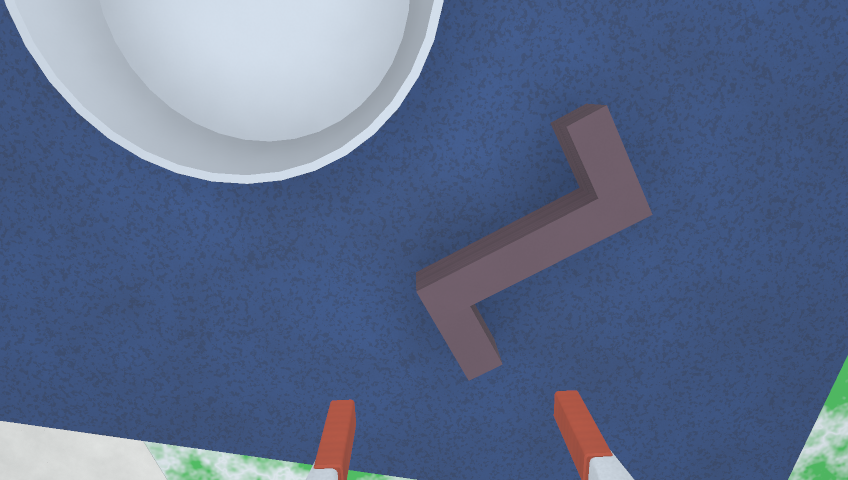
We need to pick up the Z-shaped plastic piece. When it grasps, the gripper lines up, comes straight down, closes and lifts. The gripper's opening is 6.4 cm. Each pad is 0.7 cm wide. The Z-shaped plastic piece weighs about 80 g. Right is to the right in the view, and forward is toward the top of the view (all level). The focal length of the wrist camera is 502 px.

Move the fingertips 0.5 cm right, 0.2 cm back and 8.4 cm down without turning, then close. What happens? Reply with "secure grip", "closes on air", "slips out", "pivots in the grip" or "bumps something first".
secure grip
